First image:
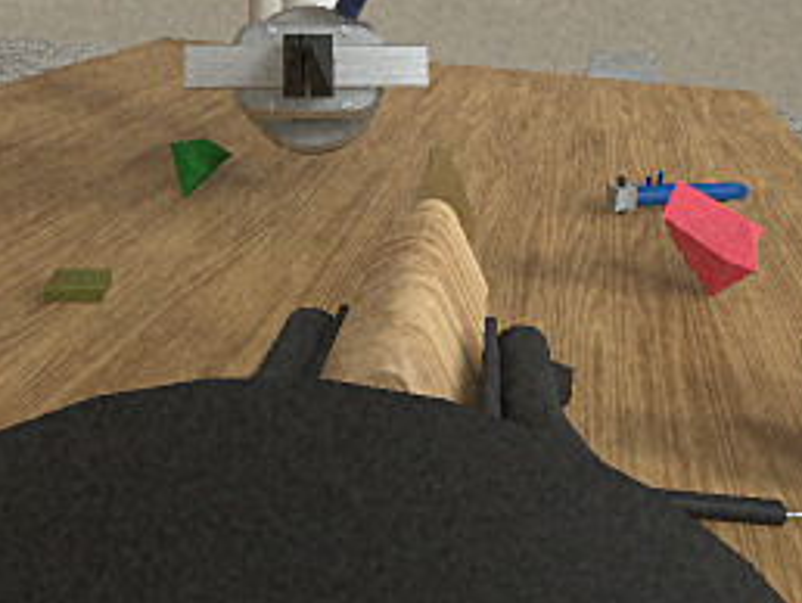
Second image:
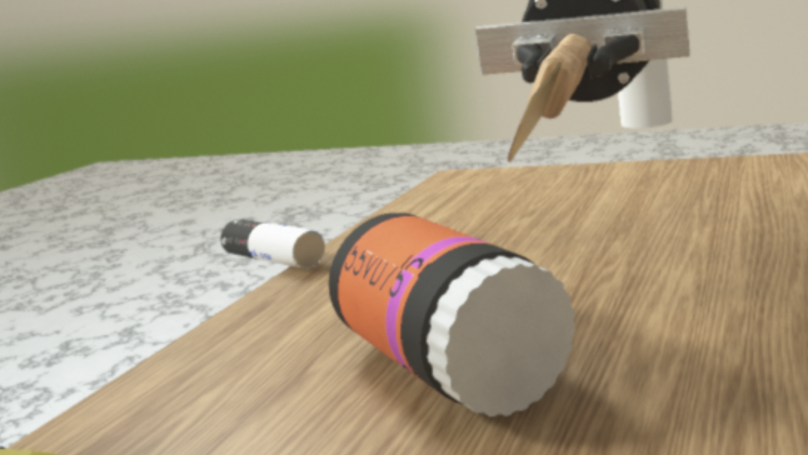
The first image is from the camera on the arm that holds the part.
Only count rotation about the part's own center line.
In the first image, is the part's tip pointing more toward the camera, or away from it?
away
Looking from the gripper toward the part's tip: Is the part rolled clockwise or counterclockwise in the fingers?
counterclockwise
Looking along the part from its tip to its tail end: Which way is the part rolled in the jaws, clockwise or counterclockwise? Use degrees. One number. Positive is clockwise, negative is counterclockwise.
28
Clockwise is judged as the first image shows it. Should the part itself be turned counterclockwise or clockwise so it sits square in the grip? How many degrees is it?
clockwise, 28 degrees
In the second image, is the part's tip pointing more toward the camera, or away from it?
toward
